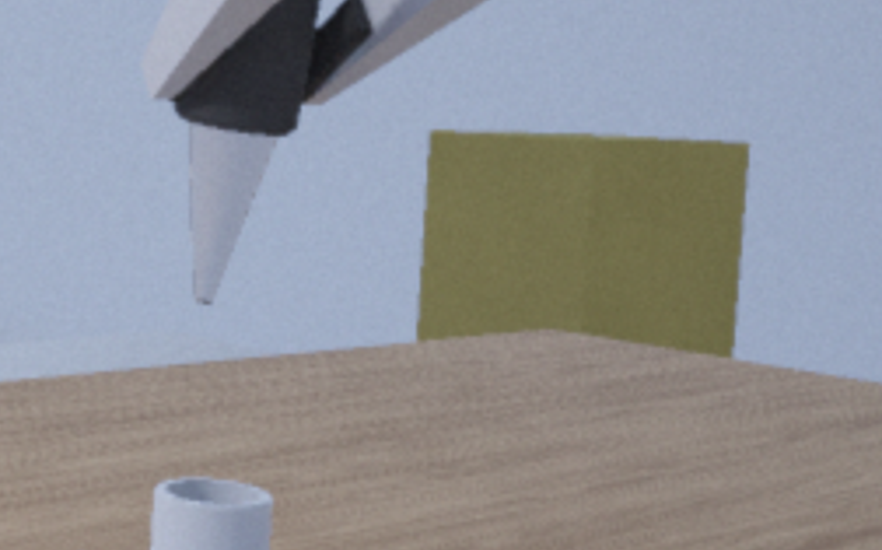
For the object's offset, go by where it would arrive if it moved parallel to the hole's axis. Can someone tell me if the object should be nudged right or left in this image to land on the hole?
It should be nudged right.

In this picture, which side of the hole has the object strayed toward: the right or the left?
It has strayed toward the left.

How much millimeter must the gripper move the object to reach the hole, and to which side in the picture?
2.7 mm to the right

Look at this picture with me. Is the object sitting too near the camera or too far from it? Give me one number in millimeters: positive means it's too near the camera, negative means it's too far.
-5.5 mm

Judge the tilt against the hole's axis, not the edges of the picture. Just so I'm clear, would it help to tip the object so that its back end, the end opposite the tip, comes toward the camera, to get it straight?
No

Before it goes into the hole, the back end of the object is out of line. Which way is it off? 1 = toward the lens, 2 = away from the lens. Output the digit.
1

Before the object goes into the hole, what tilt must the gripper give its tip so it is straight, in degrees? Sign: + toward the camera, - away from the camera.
+5°

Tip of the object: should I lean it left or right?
Right.
